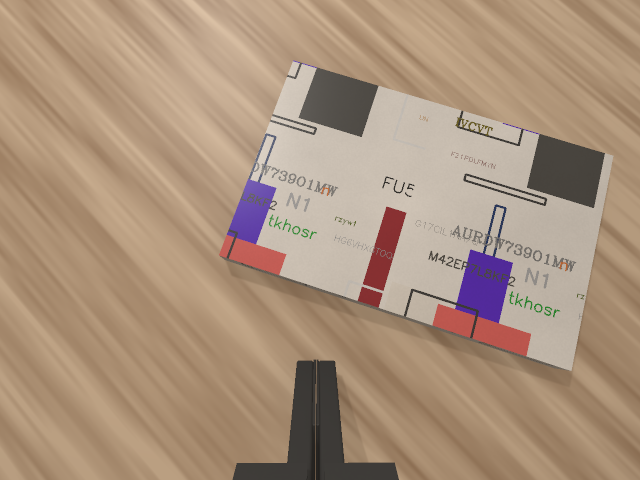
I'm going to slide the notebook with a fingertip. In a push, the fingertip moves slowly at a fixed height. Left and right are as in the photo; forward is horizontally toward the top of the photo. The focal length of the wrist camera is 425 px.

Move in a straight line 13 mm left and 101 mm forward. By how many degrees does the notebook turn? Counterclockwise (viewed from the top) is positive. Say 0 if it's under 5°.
-39
